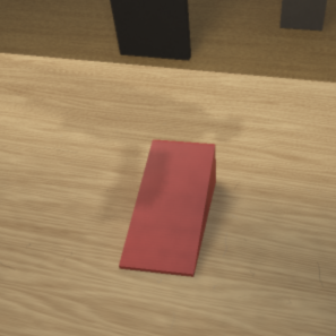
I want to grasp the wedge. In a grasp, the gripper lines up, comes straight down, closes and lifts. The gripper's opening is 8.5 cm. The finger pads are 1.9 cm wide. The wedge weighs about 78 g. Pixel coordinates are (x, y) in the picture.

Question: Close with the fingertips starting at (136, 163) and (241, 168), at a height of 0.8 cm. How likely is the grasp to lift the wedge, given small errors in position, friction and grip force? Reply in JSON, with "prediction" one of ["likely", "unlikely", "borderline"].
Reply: {"prediction": "borderline"}
